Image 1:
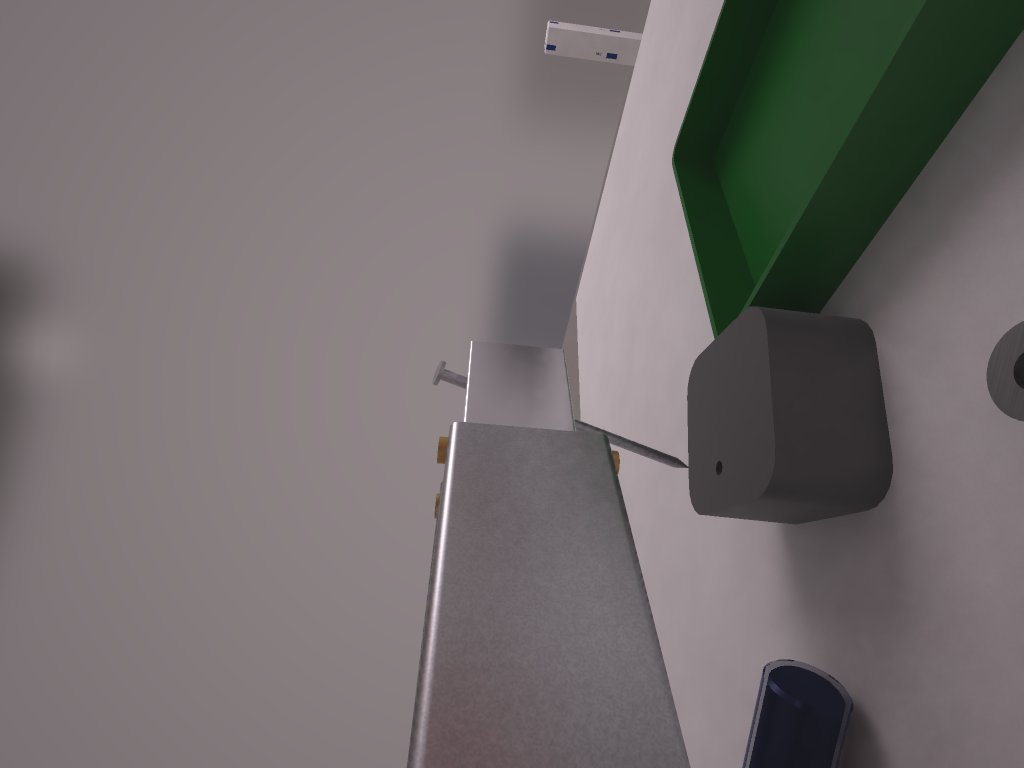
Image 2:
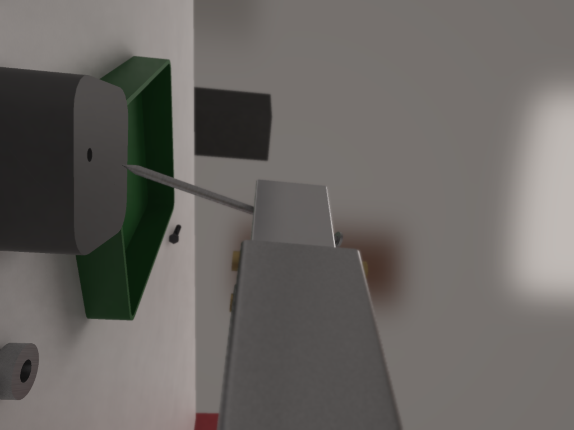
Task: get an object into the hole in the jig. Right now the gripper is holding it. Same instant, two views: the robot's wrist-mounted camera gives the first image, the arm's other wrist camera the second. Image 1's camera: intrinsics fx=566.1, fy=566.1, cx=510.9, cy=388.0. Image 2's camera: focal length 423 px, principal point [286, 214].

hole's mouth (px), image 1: [719, 468]
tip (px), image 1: [688, 467]
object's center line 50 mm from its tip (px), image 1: [529, 407]
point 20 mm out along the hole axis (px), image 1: [650, 460]
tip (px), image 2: [122, 164]
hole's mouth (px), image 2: [89, 154]
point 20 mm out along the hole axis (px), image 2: [157, 160]
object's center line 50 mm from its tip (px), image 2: [273, 217]
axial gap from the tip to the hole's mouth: 9.9 mm
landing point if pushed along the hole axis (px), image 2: [88, 162]
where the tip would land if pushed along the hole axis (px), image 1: [722, 471]
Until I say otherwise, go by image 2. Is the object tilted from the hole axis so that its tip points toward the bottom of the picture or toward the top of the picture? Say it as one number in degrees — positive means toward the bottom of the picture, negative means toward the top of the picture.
-16
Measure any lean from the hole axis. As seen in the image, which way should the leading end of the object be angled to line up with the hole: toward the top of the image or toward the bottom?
bottom
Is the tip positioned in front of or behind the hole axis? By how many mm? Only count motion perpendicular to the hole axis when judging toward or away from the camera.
in front, 1.1 mm
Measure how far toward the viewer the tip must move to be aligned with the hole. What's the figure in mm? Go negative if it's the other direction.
-1.1
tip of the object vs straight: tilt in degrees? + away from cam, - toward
-11°
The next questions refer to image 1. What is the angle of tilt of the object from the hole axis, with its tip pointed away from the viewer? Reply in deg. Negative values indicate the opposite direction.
15
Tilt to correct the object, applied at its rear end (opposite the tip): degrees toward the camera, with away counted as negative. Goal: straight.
-15°
